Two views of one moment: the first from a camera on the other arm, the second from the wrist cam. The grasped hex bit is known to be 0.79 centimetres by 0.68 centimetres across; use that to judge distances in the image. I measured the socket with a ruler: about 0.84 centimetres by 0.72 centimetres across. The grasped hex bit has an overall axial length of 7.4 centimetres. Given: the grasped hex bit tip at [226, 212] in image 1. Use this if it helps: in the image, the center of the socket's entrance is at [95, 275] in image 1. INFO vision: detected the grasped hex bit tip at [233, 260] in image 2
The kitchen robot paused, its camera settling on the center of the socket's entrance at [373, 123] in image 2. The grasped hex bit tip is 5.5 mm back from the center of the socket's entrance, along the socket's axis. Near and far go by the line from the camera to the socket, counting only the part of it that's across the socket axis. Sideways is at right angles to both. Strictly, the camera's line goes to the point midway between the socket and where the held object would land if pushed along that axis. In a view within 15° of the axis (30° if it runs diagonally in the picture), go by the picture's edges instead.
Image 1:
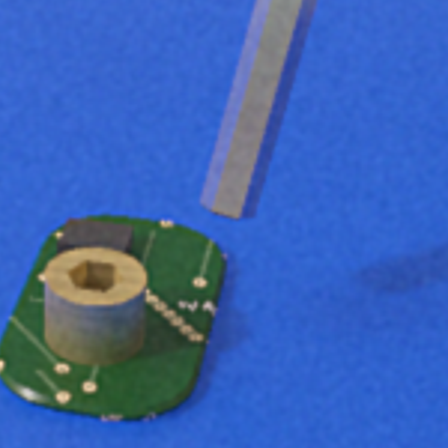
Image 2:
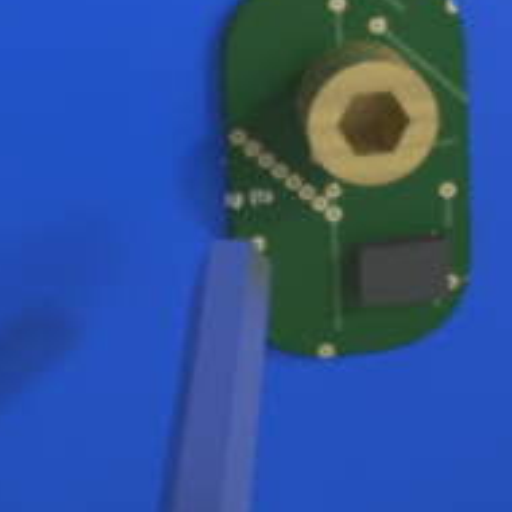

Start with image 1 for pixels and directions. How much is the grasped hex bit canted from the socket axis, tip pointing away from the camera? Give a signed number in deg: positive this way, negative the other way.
-19
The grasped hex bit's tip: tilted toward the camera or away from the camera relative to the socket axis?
Toward
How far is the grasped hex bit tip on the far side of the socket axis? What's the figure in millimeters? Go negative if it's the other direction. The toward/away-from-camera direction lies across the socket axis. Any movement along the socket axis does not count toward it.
9.9
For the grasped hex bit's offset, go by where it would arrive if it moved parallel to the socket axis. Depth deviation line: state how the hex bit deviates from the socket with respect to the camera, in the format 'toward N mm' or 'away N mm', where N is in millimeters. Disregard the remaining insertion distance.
away 9.9 mm
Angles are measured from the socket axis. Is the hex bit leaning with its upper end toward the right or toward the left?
Its upper end is leaning toward the right.
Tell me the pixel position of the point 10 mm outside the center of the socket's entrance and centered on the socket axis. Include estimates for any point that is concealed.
[96, 216]
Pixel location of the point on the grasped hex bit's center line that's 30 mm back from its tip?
[284, 10]
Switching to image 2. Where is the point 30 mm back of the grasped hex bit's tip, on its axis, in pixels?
[207, 473]
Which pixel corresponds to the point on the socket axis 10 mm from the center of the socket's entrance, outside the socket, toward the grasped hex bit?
[390, 149]
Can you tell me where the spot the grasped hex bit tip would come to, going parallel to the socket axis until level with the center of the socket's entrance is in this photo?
[230, 242]
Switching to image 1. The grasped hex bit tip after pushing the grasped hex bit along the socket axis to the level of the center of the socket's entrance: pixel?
[224, 244]
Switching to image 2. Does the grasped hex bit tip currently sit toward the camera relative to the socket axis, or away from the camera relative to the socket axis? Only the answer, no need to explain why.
Away
